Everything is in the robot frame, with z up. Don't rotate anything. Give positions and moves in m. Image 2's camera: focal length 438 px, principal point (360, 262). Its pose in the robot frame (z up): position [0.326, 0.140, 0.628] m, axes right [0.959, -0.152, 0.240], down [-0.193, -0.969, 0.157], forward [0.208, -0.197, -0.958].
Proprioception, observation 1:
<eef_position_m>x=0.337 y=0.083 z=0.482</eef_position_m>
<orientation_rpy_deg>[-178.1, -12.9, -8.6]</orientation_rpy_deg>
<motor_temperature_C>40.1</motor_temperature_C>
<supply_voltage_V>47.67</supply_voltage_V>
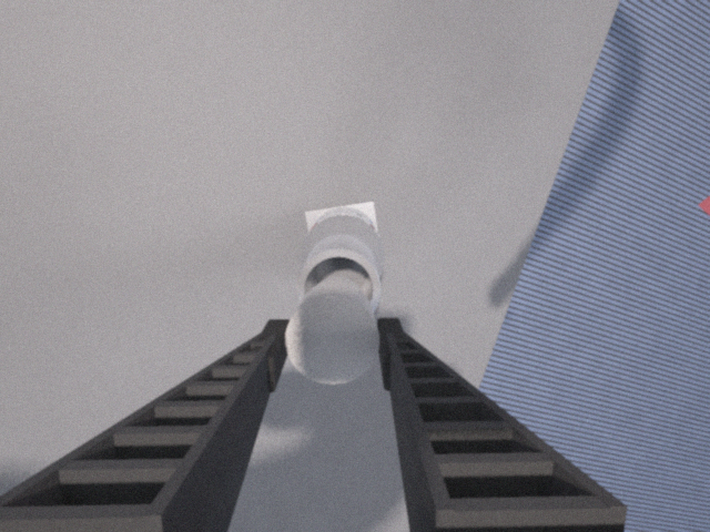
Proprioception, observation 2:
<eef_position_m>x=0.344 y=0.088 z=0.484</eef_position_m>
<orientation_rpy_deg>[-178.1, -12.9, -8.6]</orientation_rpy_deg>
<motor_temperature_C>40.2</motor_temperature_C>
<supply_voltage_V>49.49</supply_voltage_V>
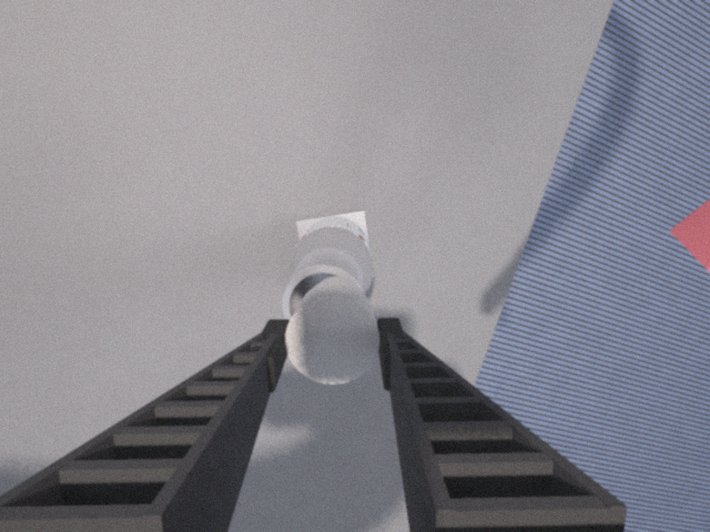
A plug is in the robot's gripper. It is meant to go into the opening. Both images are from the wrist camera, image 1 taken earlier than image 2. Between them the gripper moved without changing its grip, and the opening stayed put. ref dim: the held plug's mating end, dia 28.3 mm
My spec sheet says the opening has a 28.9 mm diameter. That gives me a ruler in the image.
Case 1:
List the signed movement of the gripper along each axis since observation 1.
x=0.007 y=0.005 z=0.002
